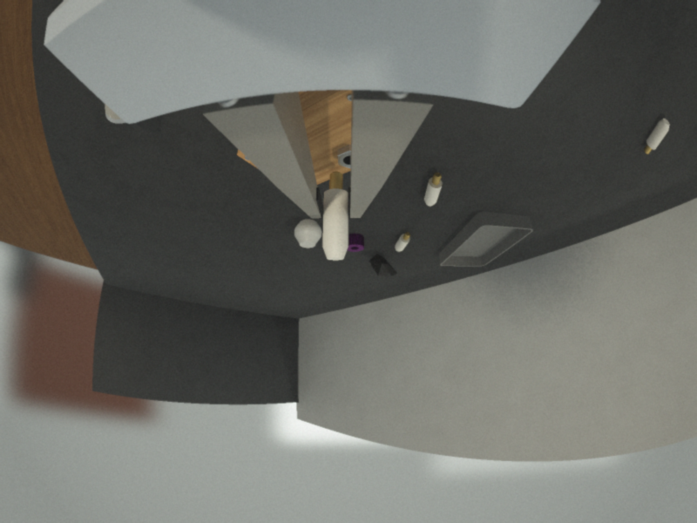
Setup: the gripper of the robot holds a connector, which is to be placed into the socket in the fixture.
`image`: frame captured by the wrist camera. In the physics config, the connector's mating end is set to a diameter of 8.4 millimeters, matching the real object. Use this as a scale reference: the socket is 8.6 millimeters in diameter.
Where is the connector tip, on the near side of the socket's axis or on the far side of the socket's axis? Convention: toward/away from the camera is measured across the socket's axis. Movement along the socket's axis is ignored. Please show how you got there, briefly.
Tip at (336, 173), socket at (350, 160)
Gap along the axis ≈ 0.7 mm
Pushed straight in, it lands at (336, 172)
Its miss has a component of 12.1 px to the far side
Scale that way ≈ 1.03 px/mm
Offset = 12.1 / 1.03 = 11.7 mm
Answer: far side

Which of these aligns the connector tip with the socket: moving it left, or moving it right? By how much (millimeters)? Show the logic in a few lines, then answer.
Tip at (336, 173), socket at (350, 160)
Gap along the axis ≈ 0.7 mm
Pushed straight in, it lands at (336, 172)
Its miss has a component of 13.9 px left
Scale that way ≈ 1.63 px/mm
Offset = 13.9 / 1.63 = 8.5 mm
Answer: right, 8.5 mm

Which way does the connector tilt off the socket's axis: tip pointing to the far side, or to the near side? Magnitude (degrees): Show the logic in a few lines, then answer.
If it were straight, the connector would be seen about 51° from end-on
It's seen about 63° from end-on
Its rear end leans 63 - 51 = 12° to the far side, so its tip points to the near side
Answer: near side, 12 deg

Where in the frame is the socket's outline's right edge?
(357, 160)

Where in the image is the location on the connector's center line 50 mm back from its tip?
(335, 251)

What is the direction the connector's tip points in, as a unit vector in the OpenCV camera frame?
[0.00, -0.99, 0.16]

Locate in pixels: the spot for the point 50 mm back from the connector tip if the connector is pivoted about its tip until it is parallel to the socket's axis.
(335, 245)
